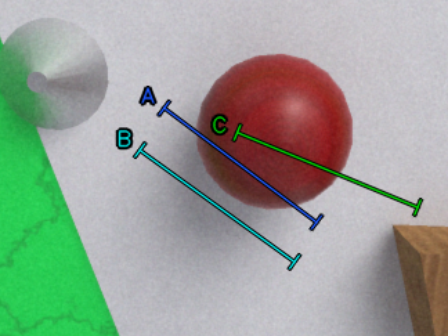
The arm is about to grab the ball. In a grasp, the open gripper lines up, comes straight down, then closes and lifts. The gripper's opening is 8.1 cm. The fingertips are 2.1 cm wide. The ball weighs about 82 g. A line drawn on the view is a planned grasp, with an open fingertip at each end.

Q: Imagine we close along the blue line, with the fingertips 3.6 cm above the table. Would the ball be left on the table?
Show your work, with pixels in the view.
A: Open fingertips: [164, 108] and [316, 222]
Way in: clear.
The fingers overlap it by 2.6 cm from their tips.
Width at the pads: 5.9 cm
Once gripped, the pads press on it about 20° from head-on.
Weight: about 82 g
Center of mass: [273, 132], 1.9 cm horizontally from the middle of where it's gripped
The pads can hold that.
Answer: No.
